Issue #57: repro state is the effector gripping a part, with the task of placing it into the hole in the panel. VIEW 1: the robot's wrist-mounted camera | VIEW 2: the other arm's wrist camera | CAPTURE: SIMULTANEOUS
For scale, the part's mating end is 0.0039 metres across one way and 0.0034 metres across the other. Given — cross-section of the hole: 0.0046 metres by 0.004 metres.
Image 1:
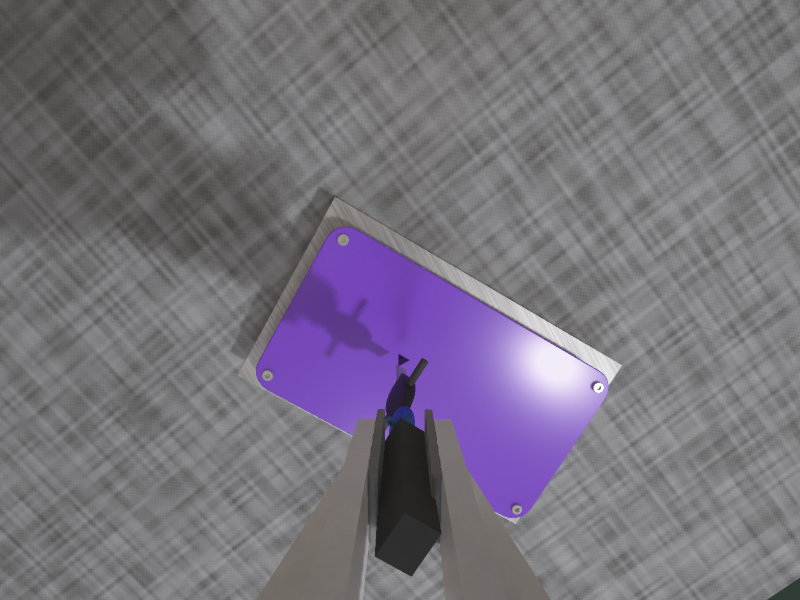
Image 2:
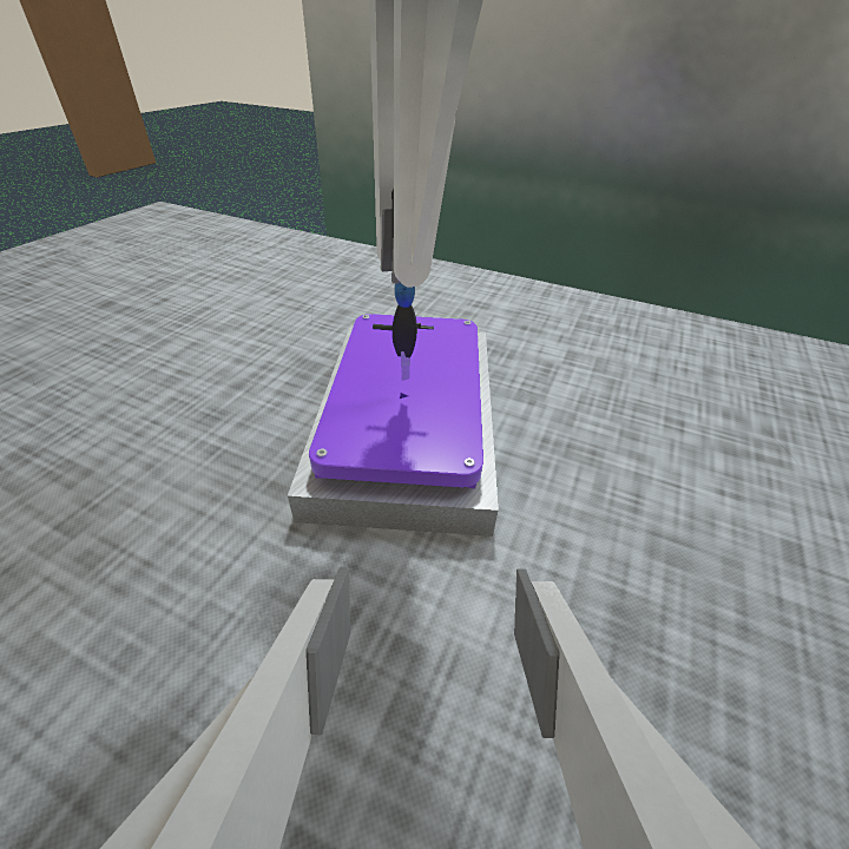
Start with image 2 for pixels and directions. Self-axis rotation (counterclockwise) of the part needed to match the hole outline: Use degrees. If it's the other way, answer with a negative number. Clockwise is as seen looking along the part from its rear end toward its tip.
2

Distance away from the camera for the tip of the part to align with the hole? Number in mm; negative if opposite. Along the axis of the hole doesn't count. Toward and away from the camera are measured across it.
1

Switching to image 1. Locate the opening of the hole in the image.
(402, 360)

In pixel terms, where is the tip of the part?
(399, 369)

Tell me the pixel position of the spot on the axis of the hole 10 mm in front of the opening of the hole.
(402, 369)

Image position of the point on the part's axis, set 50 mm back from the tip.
(403, 451)

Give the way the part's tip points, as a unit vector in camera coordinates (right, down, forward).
[-0.01, -0.13, 0.99]

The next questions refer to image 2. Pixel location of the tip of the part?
(404, 378)

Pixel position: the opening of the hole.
(403, 395)

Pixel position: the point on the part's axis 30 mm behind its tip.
(404, 314)

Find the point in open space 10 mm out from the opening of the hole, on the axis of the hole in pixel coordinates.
(403, 376)

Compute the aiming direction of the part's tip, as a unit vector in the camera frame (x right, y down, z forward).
[-0.03, 0.75, 0.66]

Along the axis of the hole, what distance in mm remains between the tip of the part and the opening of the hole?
10 mm

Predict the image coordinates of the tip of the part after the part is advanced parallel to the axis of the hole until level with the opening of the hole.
(404, 397)

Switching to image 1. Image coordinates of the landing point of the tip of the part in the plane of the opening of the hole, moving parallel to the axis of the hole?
(398, 360)
